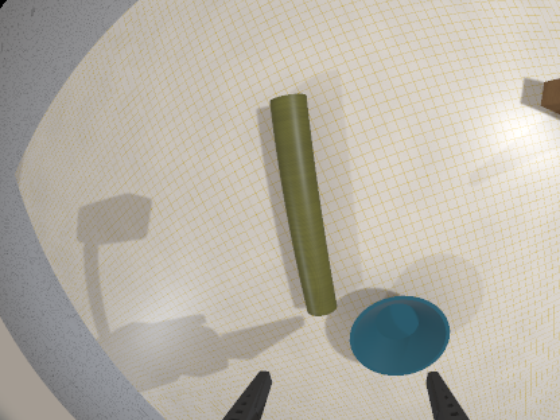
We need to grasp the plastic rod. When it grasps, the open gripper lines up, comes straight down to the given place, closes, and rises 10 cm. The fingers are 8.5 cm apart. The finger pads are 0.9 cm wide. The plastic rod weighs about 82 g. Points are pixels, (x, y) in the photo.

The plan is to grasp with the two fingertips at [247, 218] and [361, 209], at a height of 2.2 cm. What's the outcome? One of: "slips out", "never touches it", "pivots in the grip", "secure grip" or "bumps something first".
slips out
